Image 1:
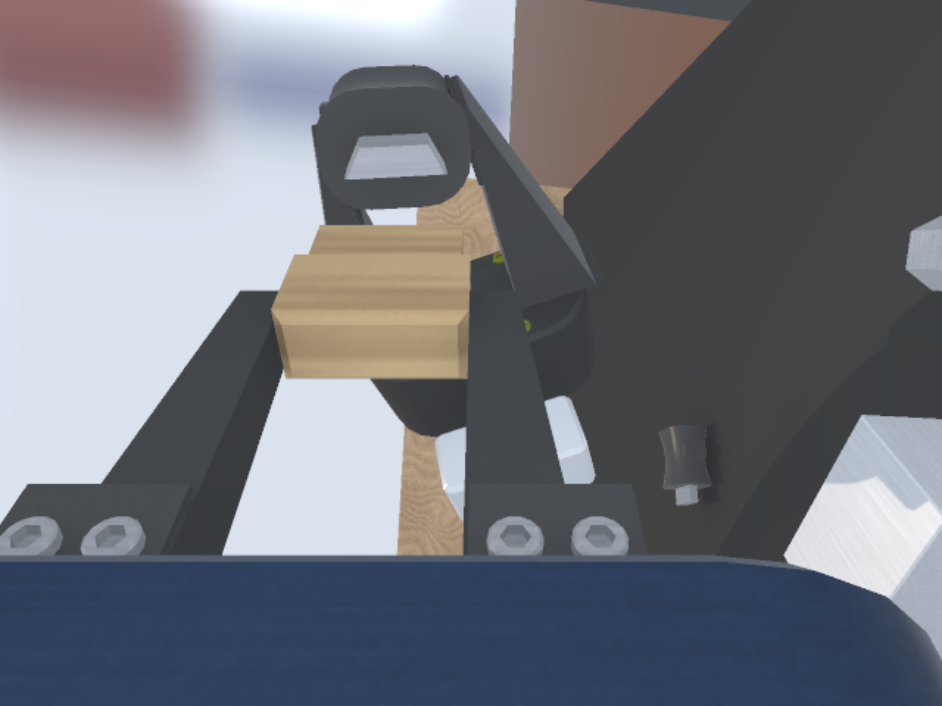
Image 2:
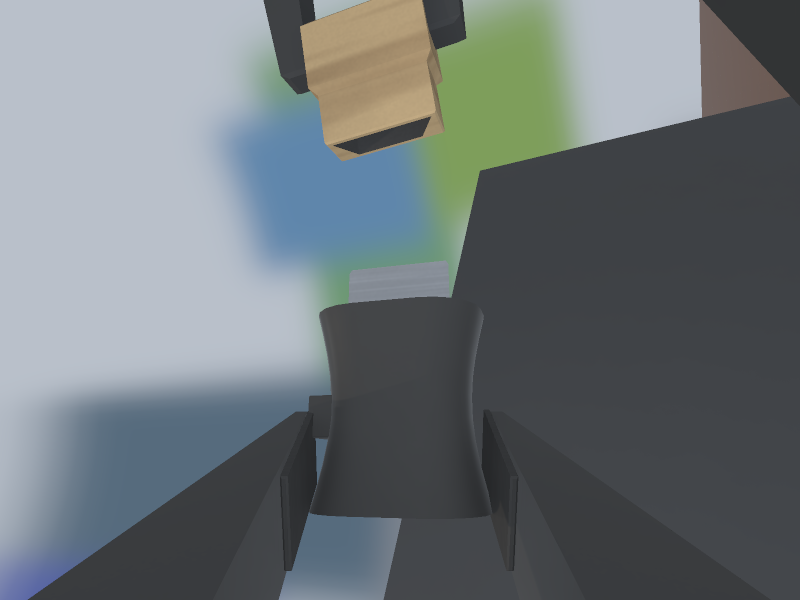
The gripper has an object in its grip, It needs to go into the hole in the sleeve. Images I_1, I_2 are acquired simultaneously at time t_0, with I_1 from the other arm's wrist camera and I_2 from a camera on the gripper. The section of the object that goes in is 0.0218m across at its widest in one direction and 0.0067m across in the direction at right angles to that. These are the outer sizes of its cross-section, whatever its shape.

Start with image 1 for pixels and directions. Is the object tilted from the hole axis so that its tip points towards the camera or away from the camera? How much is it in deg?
Towards, 10°
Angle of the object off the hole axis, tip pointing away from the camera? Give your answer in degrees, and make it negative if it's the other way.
-10
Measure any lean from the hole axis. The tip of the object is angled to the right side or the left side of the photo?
It is angled to the right side.
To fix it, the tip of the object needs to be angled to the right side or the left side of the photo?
It needs to be angled to the left side.
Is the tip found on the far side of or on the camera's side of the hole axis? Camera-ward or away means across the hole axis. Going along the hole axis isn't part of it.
Camera's side
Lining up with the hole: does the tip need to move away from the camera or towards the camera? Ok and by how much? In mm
Away, 3.7 mm
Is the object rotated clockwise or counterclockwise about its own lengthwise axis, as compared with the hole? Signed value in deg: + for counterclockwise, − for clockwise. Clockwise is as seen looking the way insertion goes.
-1
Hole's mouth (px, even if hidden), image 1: (393, 248)
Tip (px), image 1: (395, 161)
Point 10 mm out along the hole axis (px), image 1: (398, 222)
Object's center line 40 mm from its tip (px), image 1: (394, 124)
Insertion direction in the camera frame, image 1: [0.00, 0.60, -0.80]
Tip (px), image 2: (401, 270)
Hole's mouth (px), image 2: (385, 138)
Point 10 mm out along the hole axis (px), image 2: (392, 180)
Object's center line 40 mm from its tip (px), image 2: (402, 463)
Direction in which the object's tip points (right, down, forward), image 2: [0.00, -0.95, 0.31]
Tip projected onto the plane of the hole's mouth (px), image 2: (382, 149)
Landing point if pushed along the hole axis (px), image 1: (379, 226)
